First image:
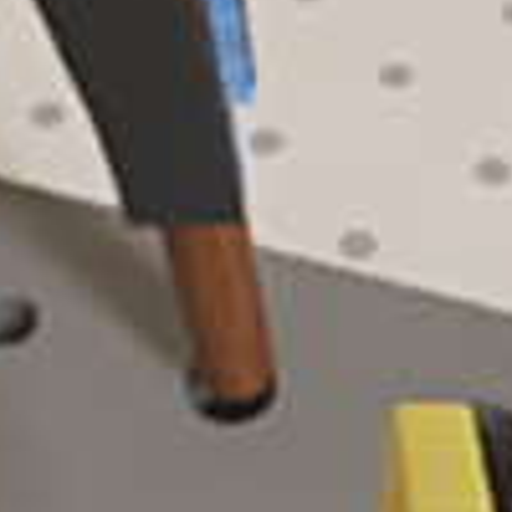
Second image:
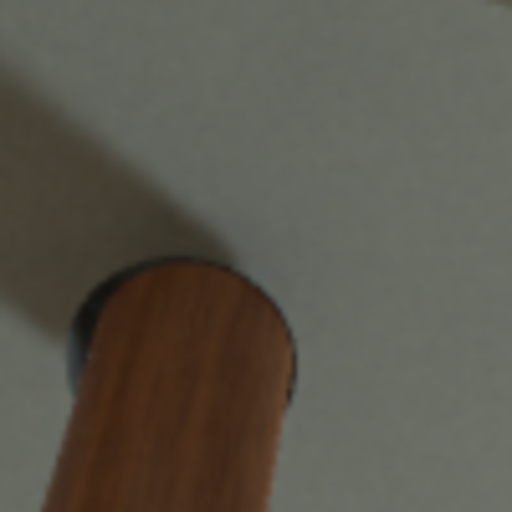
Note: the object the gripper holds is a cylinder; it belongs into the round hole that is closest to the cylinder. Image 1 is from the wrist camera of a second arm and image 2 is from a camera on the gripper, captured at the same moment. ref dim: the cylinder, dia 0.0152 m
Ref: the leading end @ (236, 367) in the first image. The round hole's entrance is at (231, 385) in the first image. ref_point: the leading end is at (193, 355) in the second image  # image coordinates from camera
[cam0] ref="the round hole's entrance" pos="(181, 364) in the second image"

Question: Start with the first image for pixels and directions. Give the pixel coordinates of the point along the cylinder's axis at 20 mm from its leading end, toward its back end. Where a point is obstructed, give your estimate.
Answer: (222, 304)

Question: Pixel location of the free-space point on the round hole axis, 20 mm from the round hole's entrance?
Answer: (224, 324)

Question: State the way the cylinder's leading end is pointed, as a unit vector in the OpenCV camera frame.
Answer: [0.12, 0.54, 0.84]

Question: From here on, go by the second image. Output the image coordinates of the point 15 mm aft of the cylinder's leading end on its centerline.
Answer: (172, 445)

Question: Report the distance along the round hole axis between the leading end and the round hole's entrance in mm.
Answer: 3.1 mm

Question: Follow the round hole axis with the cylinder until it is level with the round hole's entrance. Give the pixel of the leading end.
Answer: (194, 338)

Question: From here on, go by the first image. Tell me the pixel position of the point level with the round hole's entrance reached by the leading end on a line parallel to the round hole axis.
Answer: (237, 376)

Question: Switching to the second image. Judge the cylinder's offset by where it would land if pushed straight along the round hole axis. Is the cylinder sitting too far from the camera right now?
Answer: No

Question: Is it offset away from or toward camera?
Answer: Toward

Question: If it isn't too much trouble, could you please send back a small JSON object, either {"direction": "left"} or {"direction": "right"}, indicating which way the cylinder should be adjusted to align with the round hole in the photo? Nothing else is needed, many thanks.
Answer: {"direction": "left"}

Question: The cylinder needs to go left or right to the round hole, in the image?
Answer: Left

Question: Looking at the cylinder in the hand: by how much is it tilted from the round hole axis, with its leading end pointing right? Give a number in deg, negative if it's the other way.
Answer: +4

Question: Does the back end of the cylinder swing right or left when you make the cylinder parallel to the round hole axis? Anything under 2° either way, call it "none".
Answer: right
